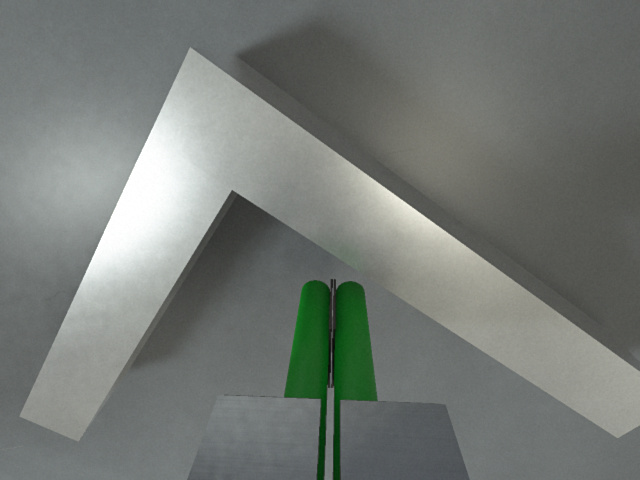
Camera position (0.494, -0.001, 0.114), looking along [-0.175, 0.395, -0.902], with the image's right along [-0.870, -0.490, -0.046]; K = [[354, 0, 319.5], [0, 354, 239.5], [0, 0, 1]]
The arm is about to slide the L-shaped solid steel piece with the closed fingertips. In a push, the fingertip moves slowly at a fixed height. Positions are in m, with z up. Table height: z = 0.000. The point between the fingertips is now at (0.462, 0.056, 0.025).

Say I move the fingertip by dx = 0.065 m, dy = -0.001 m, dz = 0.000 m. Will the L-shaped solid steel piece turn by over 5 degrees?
No.

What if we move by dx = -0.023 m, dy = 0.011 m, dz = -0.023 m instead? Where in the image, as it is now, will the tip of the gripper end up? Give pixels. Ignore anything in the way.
(371, 316)

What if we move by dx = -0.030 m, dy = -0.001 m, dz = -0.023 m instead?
(402, 302)
